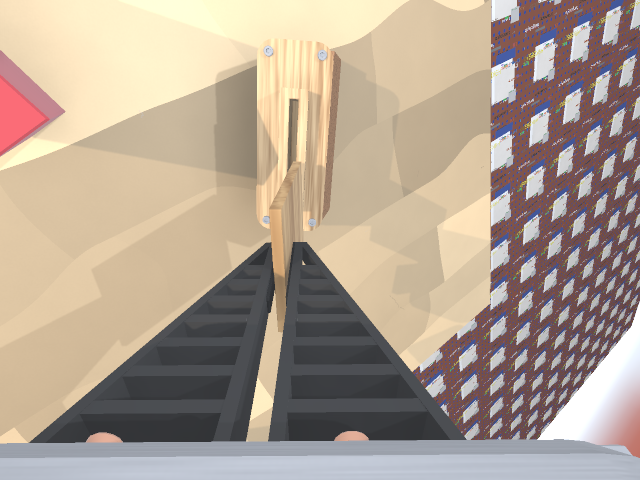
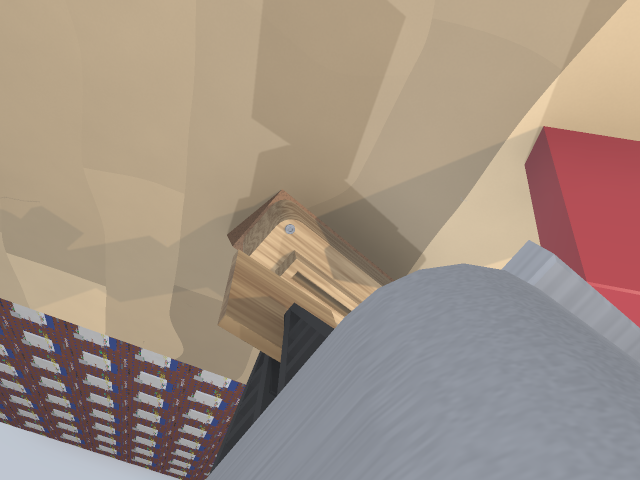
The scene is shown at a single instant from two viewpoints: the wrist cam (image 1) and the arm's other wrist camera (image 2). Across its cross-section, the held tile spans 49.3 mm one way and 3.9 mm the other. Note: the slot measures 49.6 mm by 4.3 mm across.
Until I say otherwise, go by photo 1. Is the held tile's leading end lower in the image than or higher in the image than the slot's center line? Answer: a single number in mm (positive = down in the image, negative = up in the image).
27.4

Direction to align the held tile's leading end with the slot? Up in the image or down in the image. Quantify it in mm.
up, 27.4 mm

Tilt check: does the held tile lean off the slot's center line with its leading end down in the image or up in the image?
up

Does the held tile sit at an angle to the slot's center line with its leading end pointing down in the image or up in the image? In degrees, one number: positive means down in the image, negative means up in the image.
-6.3

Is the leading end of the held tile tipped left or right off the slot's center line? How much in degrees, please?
right, 3.8 degrees

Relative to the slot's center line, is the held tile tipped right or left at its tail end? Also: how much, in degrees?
left, 3.8 degrees

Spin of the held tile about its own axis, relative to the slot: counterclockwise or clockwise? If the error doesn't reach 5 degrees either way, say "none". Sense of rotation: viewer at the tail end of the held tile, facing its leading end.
none

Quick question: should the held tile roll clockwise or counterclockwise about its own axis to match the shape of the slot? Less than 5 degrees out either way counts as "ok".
ok

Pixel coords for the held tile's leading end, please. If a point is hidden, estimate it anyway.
x=298, y=209

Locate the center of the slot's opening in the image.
x=292, y=153

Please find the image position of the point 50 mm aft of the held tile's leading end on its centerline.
x=284, y=258

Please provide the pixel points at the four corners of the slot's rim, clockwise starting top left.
x=289, y=98, x=298, y=99, x=294, y=202, x=286, y=202

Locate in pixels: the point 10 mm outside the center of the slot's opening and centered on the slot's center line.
x=290, y=155

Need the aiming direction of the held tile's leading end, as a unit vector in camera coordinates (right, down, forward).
[0.05, -0.45, 0.89]

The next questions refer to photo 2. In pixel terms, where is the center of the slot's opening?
x=334, y=304

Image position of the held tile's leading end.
x=284, y=284

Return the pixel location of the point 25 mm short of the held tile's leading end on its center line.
x=286, y=308

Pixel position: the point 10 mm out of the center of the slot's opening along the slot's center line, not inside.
x=339, y=316

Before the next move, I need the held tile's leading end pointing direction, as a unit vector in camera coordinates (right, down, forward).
[-0.13, -0.28, 0.95]

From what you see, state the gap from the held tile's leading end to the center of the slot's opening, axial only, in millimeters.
3.9 mm

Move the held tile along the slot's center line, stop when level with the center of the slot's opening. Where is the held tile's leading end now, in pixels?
x=283, y=280

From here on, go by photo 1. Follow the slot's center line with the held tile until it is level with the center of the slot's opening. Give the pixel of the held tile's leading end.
x=299, y=207

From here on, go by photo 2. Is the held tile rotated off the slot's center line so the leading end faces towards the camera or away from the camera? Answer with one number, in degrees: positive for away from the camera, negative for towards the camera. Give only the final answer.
7.3

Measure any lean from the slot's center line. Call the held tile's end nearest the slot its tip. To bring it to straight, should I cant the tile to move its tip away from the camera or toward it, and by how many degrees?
Tip toward the camera, 7.3°
